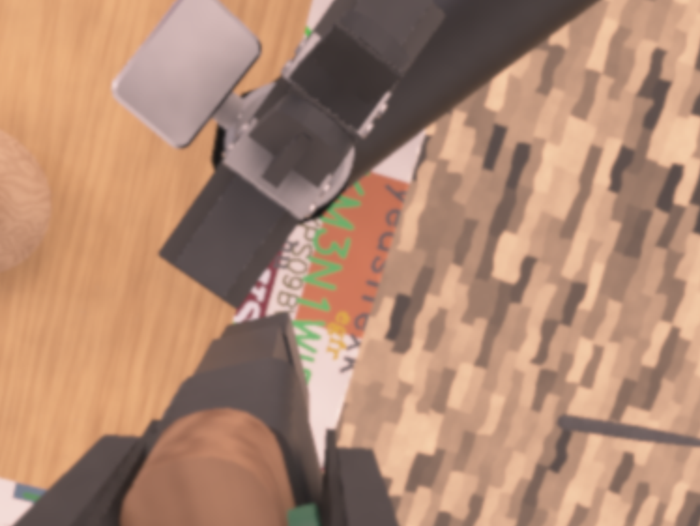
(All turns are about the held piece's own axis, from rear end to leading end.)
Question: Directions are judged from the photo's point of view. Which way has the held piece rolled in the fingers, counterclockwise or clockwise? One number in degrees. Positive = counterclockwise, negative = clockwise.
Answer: 17
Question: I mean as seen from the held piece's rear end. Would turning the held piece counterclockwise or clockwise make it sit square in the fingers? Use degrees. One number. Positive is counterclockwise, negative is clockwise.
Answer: -17
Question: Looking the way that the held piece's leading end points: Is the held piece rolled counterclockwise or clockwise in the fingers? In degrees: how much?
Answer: 17° counterclockwise
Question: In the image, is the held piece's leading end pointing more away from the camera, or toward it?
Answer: Away
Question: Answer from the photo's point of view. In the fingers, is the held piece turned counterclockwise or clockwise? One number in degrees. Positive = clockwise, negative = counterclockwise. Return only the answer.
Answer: -17
